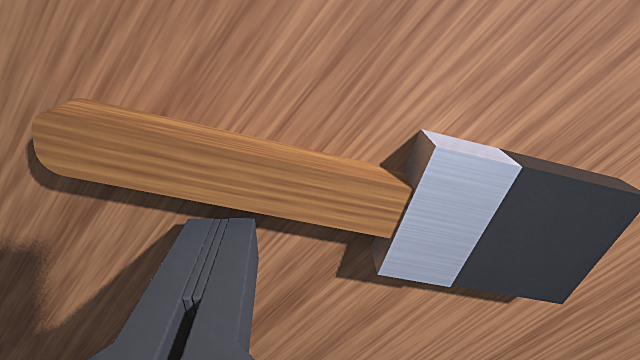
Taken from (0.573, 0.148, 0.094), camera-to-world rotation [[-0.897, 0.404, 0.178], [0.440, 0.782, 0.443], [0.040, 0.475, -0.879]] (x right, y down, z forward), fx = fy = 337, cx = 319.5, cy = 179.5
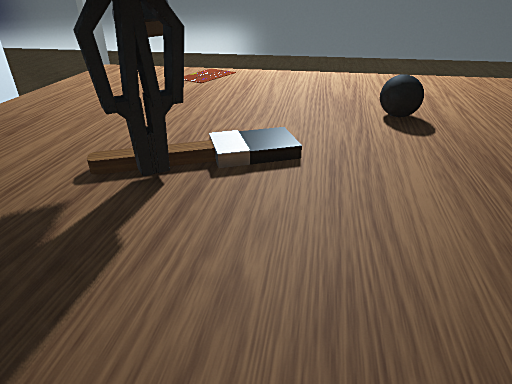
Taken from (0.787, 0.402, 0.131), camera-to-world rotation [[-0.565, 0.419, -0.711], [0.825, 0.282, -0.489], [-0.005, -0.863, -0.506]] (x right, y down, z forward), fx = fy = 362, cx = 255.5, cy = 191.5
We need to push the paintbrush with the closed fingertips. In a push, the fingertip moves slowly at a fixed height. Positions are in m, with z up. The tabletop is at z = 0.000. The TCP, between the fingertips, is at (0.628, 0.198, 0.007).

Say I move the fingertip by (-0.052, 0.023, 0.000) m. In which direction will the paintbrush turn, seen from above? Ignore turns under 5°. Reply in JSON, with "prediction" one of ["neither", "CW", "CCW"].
{"prediction": "neither"}

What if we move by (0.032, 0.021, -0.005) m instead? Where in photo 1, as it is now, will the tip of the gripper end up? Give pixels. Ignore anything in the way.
(187, 301)
